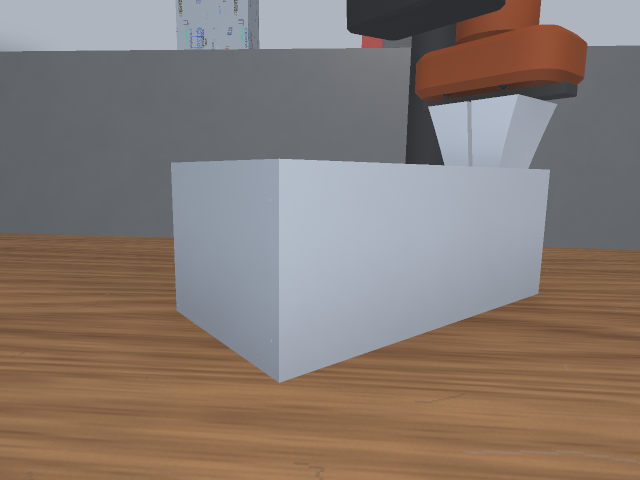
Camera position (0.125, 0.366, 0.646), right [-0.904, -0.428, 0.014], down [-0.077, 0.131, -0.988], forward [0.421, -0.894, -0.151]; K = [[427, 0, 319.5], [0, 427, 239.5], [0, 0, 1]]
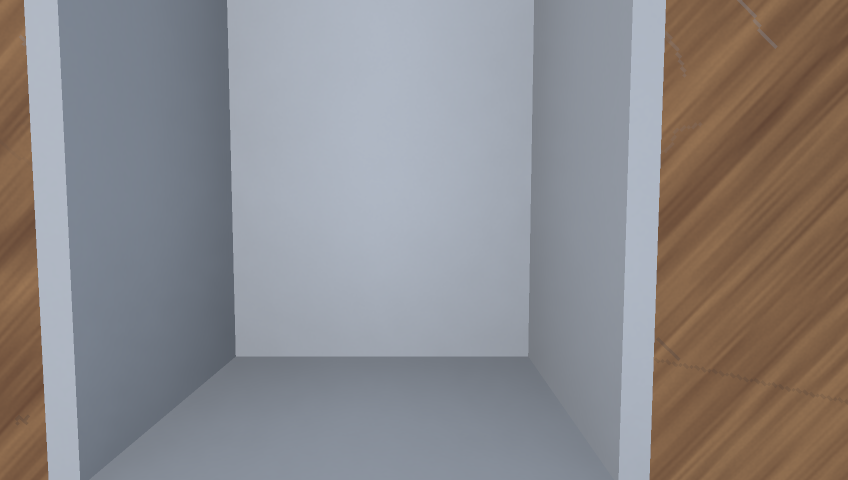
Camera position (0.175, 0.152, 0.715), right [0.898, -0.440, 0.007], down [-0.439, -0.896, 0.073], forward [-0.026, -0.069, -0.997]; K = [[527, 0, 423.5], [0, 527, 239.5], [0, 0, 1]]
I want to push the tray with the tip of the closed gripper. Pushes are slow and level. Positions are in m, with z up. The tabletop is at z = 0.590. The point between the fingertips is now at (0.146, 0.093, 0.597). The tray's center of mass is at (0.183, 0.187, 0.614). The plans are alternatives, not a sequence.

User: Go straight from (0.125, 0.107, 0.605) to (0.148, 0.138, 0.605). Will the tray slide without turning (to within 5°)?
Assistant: Yes.

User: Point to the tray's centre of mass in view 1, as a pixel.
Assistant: (375, 249)

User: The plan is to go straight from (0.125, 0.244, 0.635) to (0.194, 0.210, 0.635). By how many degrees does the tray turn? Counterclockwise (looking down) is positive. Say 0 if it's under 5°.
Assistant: -24

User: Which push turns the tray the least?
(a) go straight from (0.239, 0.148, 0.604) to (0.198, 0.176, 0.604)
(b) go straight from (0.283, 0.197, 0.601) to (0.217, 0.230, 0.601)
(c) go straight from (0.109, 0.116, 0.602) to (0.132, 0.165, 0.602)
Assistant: (a)
